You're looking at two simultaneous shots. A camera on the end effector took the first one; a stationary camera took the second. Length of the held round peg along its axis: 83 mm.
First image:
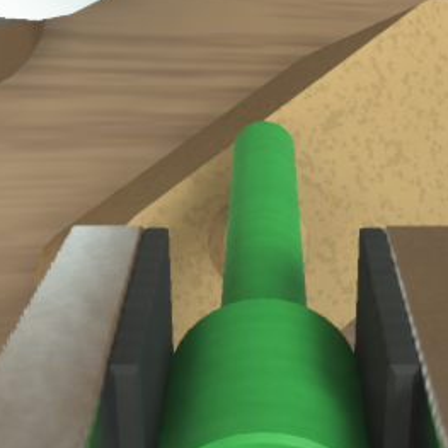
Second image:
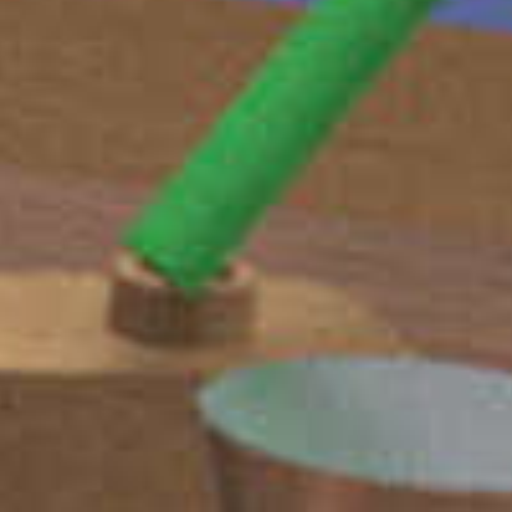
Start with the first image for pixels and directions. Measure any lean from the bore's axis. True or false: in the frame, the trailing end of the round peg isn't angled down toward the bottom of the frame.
False

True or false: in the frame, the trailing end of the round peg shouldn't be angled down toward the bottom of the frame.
True

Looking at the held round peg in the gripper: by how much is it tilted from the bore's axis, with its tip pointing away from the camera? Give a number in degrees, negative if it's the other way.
33

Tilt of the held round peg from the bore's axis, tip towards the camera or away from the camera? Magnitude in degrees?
33 degrees away
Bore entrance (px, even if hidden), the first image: (268, 241)
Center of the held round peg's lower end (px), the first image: (264, 150)
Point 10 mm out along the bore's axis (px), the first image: (301, 237)
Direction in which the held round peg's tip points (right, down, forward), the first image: [0.00, -0.38, 0.92]
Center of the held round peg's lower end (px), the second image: (157, 270)
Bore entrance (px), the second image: (186, 268)
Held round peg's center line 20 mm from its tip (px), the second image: (298, 99)
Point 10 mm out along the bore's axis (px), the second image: (199, 165)
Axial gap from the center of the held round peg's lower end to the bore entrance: 2.9 mm
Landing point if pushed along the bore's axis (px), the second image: (154, 300)
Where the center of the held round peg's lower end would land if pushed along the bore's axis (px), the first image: (255, 152)

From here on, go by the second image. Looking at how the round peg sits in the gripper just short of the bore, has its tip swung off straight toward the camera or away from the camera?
Its tip has swung 21° toward the camera.

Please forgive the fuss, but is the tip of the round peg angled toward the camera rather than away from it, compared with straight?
Yes
